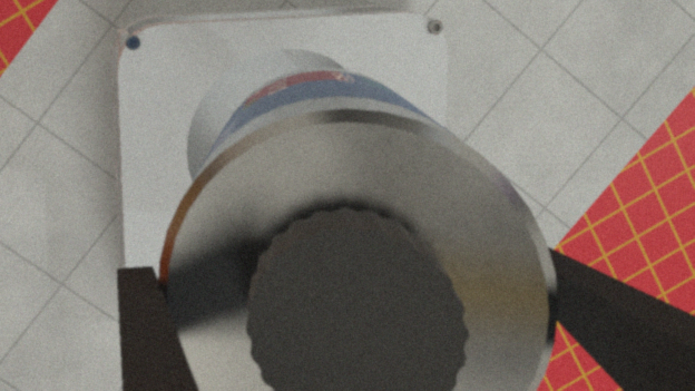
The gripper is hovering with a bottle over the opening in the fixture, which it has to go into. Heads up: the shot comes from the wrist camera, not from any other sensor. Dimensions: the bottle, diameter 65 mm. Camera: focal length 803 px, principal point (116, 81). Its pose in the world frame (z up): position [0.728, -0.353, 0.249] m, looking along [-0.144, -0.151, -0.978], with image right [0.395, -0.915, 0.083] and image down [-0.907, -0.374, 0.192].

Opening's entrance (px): (284, 146)
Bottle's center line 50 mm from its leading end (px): (330, 213)
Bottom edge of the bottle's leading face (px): (317, 271)
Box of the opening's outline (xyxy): [187, 49, 380, 240]
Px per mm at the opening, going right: 2.8
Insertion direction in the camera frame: [-0.08, -0.19, 0.98]
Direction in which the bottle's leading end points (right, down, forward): [0.21, -0.08, 0.97]
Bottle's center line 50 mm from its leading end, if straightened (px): (391, 236)
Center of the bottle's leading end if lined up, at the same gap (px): (321, 181)
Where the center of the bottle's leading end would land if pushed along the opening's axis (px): (284, 139)
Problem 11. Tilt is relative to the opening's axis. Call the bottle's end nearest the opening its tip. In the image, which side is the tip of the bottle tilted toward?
Right
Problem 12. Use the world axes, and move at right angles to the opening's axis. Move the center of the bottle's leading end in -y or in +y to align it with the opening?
-y
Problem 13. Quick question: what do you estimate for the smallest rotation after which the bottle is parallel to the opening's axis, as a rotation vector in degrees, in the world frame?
[18, 1, 0]
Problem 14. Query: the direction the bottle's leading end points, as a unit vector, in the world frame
[0.02, -0.31, -0.95]
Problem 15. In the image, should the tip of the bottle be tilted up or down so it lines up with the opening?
up
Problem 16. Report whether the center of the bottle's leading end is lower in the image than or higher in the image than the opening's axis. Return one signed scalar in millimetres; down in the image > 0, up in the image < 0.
-3
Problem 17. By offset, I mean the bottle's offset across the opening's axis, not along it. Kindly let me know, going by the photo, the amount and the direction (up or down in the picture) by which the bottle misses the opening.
Up, 3 mm
